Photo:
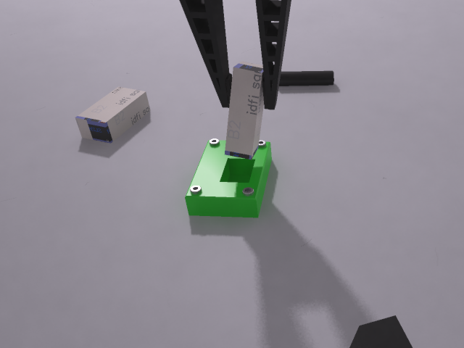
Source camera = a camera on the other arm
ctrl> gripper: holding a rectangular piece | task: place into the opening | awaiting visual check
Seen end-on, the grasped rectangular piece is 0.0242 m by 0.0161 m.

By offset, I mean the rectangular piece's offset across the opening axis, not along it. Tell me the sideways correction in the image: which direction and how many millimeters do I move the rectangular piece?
Left, 3.9 mm
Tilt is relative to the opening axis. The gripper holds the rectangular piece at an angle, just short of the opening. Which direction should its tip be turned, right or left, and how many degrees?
Right, 13 degrees
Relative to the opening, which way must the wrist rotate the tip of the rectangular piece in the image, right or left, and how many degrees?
Right, 13 degrees
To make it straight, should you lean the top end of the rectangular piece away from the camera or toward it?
toward
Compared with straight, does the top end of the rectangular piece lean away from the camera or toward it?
away
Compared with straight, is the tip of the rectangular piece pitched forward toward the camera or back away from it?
The tip is pitched forward toward the camera.
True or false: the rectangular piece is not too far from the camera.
False
